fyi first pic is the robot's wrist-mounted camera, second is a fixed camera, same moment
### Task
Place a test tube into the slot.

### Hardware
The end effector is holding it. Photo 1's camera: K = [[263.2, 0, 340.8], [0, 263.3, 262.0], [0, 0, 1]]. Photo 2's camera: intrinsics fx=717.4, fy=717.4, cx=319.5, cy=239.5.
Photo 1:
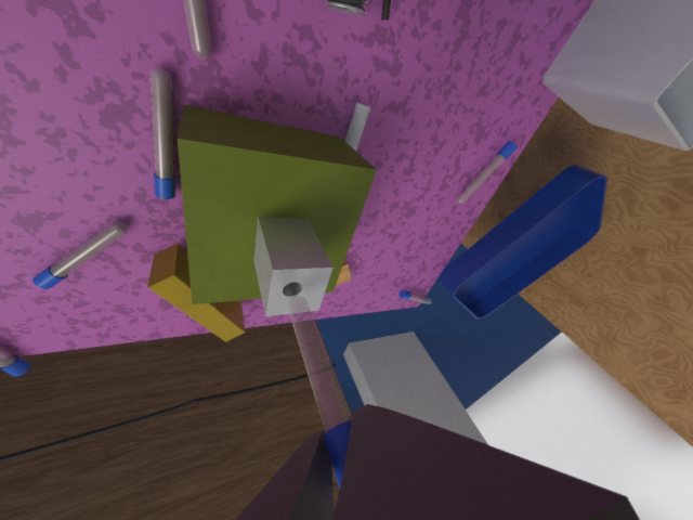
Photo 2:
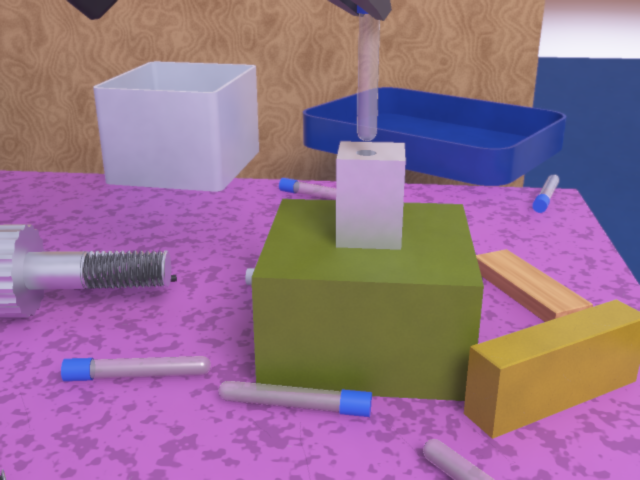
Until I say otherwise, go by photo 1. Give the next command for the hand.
It's lined up and straight, so push it straight in.
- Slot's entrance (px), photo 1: (292, 289)
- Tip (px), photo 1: (295, 298)
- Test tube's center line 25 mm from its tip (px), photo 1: (312, 348)
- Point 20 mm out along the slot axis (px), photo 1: (304, 325)
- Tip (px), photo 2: (366, 140)
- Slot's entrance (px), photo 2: (366, 152)
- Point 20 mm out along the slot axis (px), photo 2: (367, 107)
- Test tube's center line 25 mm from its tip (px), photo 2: (368, 82)
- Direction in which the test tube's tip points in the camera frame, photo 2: [0.00, 0.92, 0.40]
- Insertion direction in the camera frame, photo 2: [0.00, 0.91, 0.41]
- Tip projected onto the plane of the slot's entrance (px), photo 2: (366, 152)
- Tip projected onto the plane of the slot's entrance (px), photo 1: (292, 289)
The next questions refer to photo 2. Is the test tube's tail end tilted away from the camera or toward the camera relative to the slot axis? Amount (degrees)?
Away, 0.4 degrees
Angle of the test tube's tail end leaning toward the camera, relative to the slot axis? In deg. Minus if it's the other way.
-0.4
